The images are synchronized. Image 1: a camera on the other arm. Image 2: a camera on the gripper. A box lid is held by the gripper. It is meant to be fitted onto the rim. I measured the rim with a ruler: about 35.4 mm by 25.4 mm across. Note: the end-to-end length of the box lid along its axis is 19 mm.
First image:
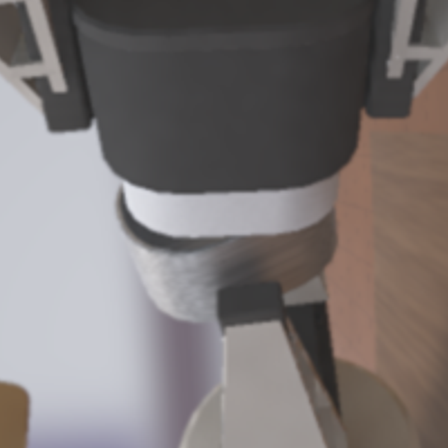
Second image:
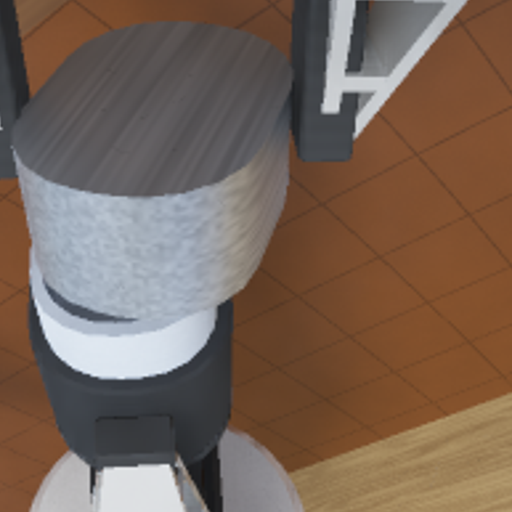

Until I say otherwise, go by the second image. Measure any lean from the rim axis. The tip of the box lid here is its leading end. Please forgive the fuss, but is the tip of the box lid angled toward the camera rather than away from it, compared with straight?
Yes

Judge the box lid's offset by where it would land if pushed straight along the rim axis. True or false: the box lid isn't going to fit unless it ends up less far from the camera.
False

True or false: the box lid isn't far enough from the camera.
True

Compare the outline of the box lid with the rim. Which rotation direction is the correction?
Counterclockwise

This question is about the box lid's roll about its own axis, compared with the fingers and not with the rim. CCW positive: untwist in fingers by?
+22°

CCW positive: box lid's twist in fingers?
-22°

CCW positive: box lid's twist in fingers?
-22°

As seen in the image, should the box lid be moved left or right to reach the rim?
Left

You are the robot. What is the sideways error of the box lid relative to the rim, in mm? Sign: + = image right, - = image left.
+6.0 mm
